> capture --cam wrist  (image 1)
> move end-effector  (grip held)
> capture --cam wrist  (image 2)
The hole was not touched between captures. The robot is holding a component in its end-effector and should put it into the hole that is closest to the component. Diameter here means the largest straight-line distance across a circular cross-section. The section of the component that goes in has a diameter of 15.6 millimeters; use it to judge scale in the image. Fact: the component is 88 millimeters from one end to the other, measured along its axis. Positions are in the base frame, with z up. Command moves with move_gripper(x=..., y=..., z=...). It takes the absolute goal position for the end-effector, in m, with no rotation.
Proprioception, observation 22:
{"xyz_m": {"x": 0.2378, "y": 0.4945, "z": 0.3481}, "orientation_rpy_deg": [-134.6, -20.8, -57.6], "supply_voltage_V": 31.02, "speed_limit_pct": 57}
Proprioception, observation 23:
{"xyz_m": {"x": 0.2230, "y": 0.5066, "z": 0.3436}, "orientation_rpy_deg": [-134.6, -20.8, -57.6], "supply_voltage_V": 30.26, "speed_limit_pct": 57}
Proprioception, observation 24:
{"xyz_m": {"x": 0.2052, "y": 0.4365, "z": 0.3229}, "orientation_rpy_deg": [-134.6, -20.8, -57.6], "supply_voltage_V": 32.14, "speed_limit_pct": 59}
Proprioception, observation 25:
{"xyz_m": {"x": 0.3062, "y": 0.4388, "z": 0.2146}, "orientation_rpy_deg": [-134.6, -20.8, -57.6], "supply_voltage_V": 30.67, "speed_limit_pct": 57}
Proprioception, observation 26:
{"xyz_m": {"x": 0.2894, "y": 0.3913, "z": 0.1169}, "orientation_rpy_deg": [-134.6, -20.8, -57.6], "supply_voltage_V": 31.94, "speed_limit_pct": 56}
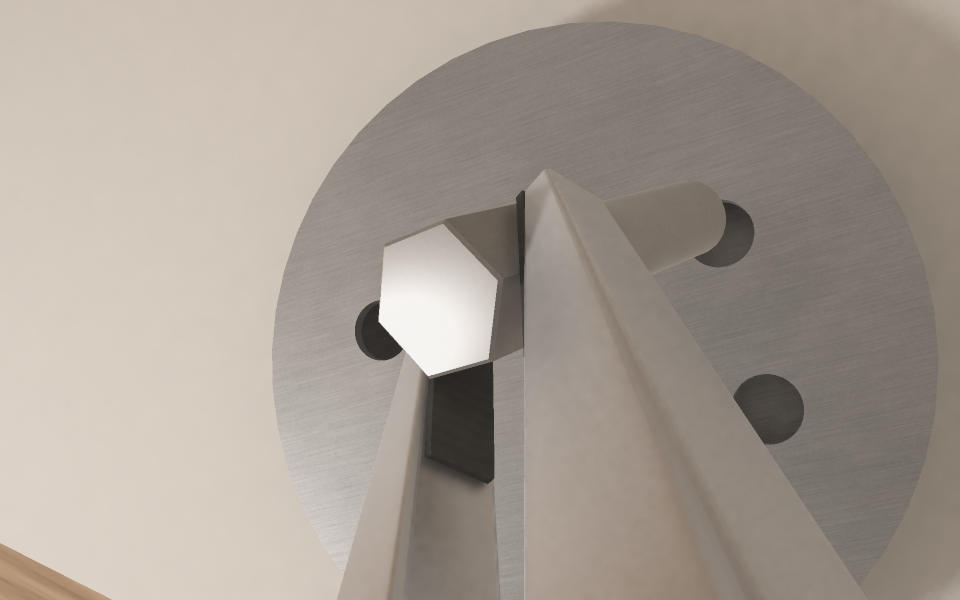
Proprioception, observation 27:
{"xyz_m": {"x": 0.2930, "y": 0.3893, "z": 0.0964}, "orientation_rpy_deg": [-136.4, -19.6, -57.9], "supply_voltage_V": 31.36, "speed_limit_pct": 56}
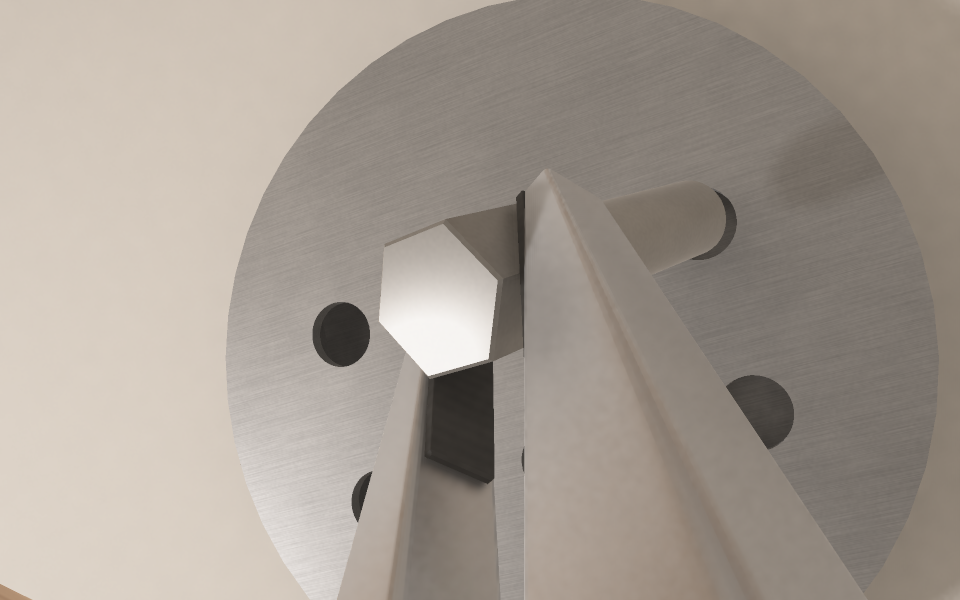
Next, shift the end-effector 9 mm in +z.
move_gripper(x=0.2930, y=0.3893, z=0.1054)
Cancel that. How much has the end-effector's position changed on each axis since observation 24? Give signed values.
{"x": 0.0878, "y": -0.0472, "z": -0.2265}
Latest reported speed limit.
56%
